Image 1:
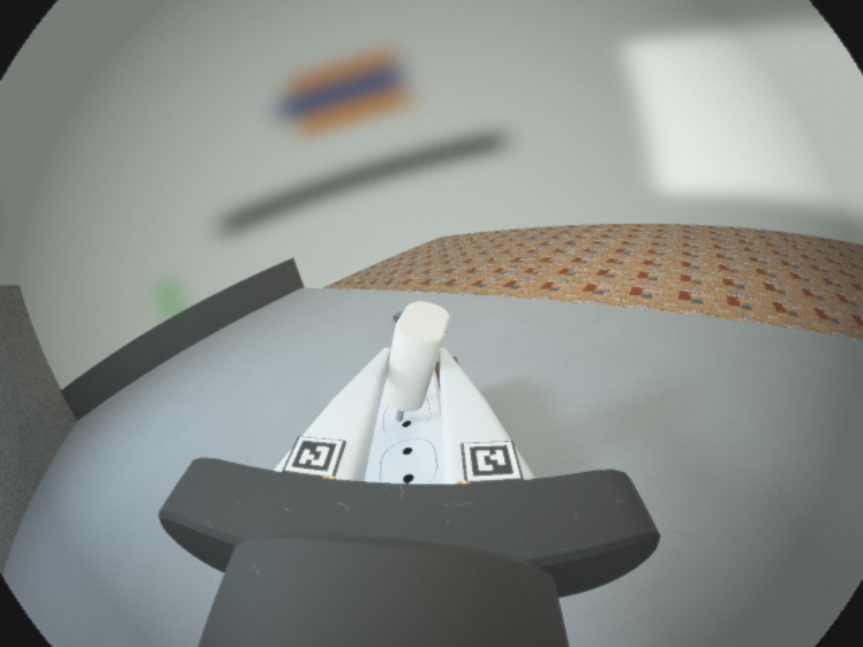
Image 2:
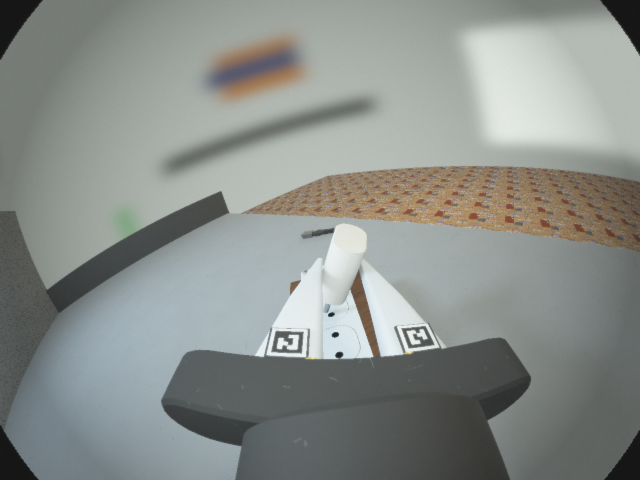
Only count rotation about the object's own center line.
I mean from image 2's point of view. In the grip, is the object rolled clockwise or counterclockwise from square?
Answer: clockwise

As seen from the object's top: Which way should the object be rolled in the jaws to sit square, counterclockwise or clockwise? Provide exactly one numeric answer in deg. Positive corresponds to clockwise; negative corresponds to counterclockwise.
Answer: -12

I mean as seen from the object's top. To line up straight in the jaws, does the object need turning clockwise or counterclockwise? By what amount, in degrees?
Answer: counterclockwise, 12 degrees

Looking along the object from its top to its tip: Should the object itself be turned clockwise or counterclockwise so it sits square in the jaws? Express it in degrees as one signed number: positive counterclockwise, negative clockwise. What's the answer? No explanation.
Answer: 12
